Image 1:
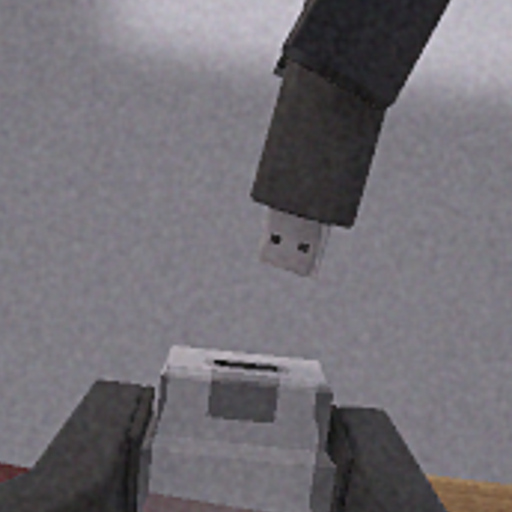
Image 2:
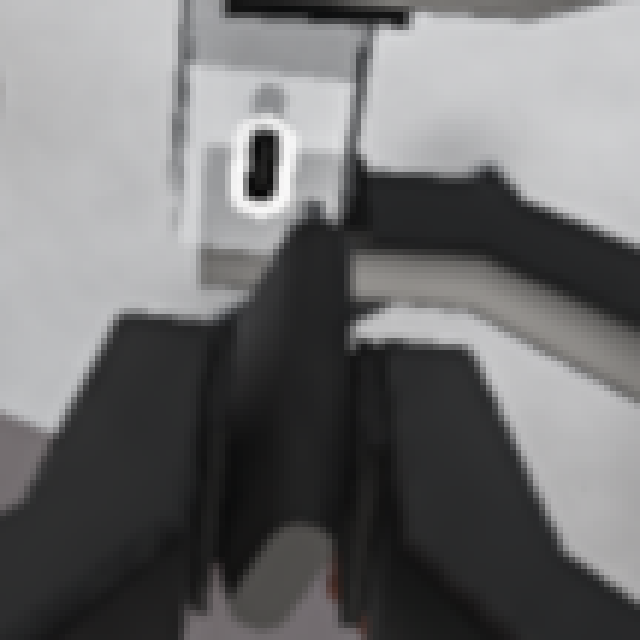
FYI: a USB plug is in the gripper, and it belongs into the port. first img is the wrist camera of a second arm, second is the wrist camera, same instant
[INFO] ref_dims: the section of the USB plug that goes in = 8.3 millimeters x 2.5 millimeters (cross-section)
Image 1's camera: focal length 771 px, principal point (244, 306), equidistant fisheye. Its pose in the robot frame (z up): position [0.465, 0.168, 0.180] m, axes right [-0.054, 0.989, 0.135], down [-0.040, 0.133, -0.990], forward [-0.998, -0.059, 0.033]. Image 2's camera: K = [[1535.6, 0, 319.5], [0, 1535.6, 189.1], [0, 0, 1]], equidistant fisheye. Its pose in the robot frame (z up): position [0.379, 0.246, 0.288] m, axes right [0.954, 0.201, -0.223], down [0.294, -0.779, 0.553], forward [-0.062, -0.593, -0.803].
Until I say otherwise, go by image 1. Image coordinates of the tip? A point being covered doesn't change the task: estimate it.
(284, 269)
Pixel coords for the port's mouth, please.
(246, 366)
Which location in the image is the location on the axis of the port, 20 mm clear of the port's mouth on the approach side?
(264, 212)
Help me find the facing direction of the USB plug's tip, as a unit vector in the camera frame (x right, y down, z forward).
[-0.27, 0.95, 0.16]
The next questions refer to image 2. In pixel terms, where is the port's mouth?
(262, 166)
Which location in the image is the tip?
(296, 238)
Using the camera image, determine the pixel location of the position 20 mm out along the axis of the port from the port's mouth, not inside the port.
(248, 313)
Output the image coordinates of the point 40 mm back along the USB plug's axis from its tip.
(280, 565)
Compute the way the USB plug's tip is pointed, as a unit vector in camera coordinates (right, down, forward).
[0.01, -0.48, 0.88]
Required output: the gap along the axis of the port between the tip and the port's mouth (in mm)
13 mm
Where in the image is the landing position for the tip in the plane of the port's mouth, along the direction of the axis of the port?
(302, 143)
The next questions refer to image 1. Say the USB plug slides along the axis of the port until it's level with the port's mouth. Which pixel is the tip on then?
(271, 375)
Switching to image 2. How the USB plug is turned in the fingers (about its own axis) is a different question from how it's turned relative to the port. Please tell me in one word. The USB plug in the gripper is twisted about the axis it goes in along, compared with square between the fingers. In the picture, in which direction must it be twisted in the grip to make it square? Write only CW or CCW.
CCW
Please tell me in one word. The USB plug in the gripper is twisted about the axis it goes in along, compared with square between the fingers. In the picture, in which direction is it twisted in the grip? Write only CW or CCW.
CW
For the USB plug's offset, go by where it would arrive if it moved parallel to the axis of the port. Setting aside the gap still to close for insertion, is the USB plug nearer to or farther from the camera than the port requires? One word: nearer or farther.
nearer
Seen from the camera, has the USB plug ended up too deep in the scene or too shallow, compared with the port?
Too shallow
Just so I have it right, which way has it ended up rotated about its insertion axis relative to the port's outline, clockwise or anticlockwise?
Clockwise
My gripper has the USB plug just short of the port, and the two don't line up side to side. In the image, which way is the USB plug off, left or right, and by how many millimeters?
Right, 3 mm
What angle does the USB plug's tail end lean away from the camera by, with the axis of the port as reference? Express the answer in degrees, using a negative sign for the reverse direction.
-9
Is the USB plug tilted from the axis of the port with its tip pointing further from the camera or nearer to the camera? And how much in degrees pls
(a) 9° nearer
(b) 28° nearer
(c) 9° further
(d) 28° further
c
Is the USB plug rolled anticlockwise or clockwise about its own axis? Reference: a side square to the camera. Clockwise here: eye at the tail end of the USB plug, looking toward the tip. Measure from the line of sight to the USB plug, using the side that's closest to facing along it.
clockwise
